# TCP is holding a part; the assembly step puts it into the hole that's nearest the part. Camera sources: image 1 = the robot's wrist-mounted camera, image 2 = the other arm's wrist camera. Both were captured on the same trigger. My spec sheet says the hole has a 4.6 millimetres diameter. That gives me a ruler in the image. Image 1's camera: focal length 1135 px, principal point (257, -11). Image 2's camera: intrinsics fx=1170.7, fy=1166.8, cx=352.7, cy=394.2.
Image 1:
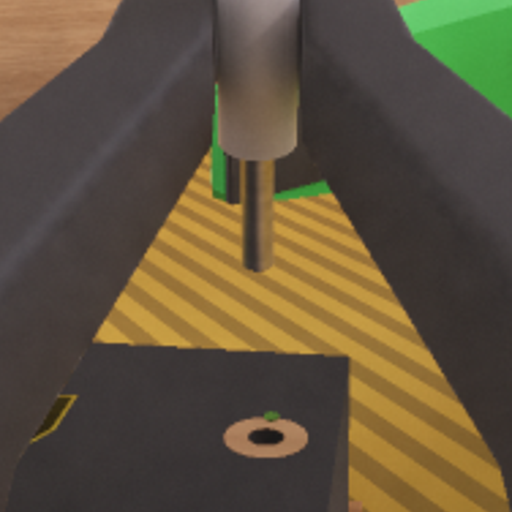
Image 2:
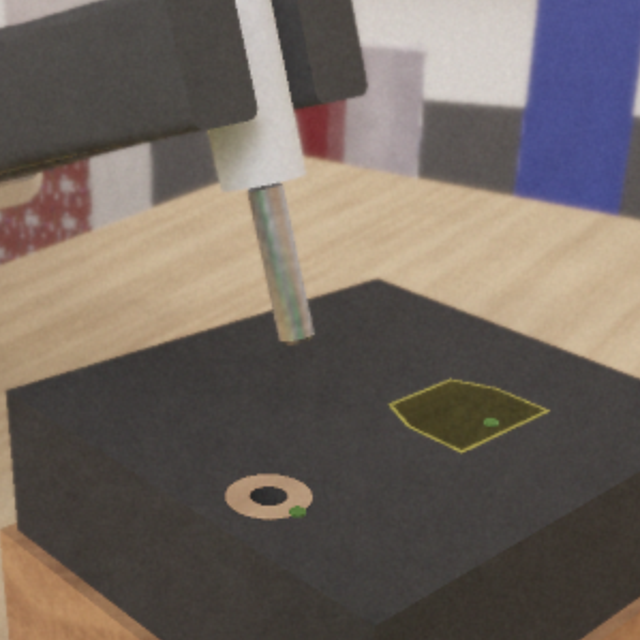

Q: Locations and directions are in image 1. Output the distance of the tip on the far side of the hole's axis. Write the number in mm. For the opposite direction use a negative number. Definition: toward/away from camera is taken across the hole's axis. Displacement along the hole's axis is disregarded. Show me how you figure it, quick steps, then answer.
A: Image 1: tip at (257, 266), hole at (266, 437)
Image 2: tip at (297, 341), hole at (268, 496)
Let g be the gap along the axis, d the offset away from image 1's camera, and s the offset to the right in image 1
s ≈ -1.1 mm
In image 1 it looks 19.9 mm out along the axis: 0.9 g + 0.44 d = 19.9
In image 2 it looks 2.8 mm across the axis (right is positive): 0.76 d - 0.64 s = 2.8
Solving: g = 20.8 mm, d = 2.8 mm
So: 2.8

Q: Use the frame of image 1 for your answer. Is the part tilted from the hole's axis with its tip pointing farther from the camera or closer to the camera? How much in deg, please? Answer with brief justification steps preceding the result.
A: If it were straight, the part would be seen about 71° from end-on
It's seen about 54° from end-on
Its tail end leans 71 - 54 = 17° closer to the camera, so its tip points farther from the camera
So: farther, 17°

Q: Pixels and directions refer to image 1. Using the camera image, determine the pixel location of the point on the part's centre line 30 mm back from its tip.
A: (257, 49)

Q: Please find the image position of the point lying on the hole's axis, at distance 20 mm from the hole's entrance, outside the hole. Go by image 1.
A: (266, 280)

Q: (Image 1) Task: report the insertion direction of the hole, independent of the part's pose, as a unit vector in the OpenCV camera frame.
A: [0.00, 1.00, 0.09]

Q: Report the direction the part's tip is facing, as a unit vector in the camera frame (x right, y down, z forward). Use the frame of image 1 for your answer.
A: [0.00, 0.92, 0.38]

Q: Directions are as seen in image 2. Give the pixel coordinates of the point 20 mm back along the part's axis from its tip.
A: (259, 164)

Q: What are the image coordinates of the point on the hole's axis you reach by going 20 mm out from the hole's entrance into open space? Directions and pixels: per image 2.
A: (272, 344)

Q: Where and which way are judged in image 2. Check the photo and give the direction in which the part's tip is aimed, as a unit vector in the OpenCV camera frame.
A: [0.19, 0.95, 0.25]

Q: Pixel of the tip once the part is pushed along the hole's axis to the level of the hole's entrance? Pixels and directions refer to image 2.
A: (292, 500)

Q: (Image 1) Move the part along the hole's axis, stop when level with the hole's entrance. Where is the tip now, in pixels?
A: (257, 426)

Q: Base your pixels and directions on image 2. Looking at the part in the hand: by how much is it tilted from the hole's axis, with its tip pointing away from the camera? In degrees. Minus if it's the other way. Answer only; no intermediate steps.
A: -11

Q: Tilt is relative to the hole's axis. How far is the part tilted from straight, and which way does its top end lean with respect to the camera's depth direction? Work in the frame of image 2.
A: 11 degrees, top end away from the camera
